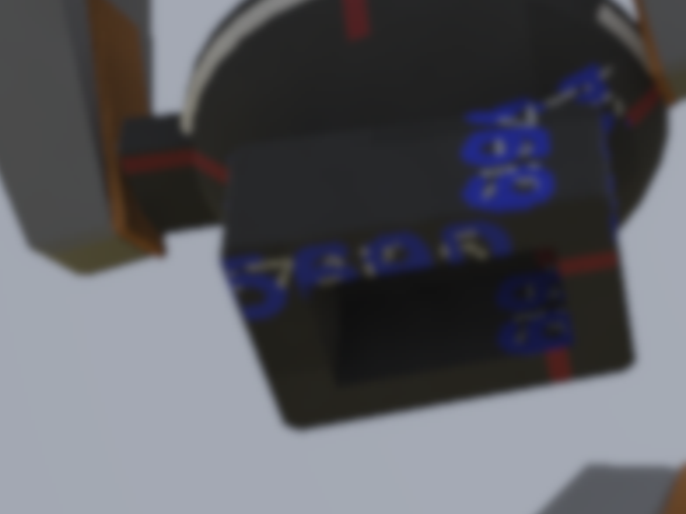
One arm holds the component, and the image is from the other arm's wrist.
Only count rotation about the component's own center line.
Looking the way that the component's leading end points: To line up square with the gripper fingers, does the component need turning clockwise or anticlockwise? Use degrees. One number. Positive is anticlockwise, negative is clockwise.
-11

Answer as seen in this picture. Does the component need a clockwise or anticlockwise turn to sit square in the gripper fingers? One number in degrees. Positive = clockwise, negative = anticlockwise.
-11

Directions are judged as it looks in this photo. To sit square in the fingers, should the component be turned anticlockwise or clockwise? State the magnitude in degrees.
Anticlockwise, 11°
